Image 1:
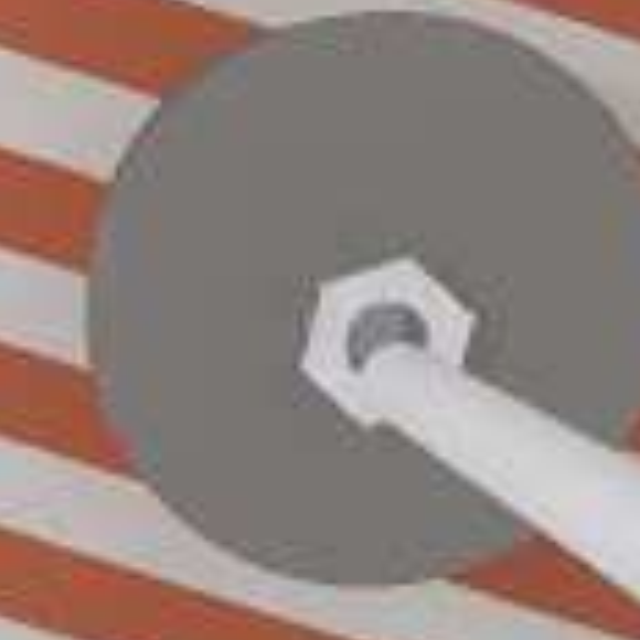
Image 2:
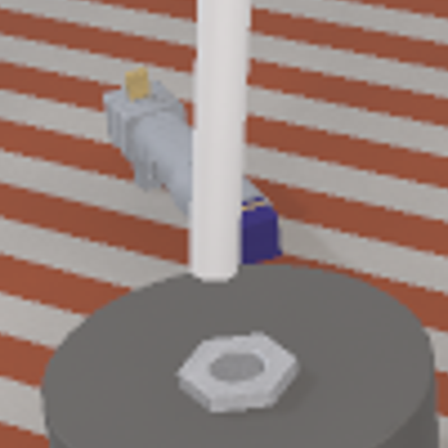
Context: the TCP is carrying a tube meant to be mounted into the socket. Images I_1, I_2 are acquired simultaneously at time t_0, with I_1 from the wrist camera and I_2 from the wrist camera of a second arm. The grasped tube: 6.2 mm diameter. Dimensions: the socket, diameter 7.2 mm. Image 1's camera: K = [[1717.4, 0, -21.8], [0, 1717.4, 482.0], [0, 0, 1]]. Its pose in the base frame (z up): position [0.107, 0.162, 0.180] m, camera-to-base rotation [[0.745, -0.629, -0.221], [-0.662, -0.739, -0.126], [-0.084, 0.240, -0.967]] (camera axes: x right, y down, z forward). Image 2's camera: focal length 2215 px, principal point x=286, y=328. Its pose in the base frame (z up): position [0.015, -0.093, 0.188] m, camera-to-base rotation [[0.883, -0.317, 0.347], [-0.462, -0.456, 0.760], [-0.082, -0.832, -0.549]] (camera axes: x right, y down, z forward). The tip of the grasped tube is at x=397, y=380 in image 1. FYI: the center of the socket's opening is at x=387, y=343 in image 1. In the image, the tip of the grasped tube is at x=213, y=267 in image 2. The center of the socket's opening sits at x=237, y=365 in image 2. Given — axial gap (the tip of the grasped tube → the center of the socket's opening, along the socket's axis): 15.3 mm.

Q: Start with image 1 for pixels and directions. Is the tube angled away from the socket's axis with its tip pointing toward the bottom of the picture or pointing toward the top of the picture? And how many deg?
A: 0°
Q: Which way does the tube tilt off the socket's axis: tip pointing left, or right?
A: Left
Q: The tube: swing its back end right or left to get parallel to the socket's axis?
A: Left
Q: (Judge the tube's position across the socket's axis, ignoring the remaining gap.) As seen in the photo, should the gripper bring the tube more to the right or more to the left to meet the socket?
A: It should bring it more to the right.
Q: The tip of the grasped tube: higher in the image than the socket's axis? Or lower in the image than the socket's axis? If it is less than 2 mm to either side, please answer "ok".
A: ok
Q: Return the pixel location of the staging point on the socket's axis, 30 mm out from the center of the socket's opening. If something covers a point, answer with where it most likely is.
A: x=448, y=410
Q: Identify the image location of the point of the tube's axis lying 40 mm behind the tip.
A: x=597, y=503
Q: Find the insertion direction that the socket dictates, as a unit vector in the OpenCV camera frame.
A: [0.08, -0.24, 0.97]
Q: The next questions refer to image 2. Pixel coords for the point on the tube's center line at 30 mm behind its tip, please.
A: x=222, y=56
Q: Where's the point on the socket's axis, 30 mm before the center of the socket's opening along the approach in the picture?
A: x=213, y=164
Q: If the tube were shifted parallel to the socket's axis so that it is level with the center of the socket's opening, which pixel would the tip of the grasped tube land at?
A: x=225, y=366
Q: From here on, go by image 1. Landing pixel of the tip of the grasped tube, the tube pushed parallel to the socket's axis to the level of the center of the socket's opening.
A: x=371, y=349
